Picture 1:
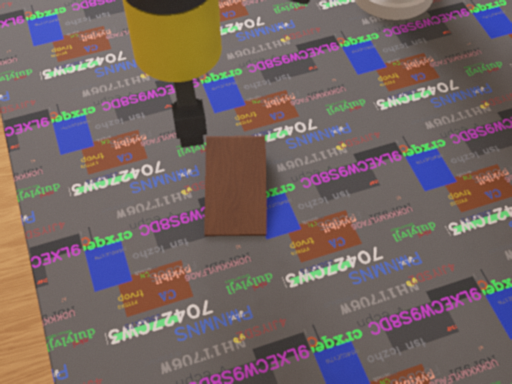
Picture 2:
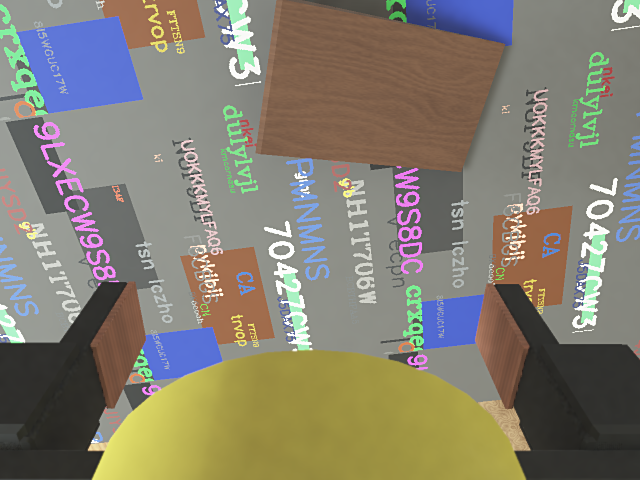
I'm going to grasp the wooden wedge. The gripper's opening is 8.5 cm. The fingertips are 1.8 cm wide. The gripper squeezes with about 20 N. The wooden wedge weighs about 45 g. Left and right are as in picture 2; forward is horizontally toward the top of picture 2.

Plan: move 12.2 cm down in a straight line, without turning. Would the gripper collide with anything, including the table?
Yes.
